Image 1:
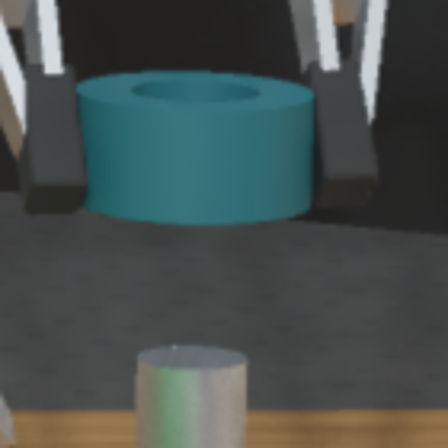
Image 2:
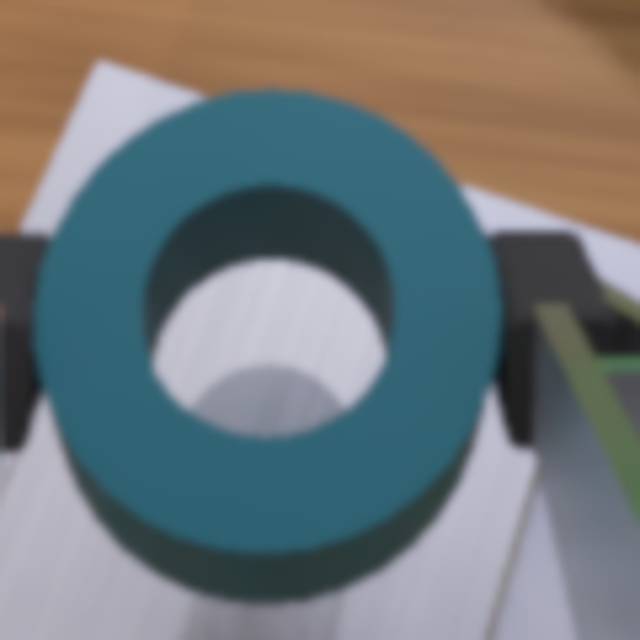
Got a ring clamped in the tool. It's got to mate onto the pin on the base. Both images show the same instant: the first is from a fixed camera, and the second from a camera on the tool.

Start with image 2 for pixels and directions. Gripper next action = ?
It's lined up and straight, so push it straight on.
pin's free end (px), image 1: [192, 358]
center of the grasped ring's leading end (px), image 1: [192, 203]
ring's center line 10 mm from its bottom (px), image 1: [194, 124]
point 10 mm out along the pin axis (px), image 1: [194, 280]
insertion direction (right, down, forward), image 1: [-0.05, 0.98, 0.20]
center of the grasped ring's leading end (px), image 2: [270, 375]
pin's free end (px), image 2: [267, 454]
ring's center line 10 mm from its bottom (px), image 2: [269, 327]
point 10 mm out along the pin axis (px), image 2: [266, 415]
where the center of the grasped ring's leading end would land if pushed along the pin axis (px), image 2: [271, 457]
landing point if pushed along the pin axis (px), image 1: [189, 357]
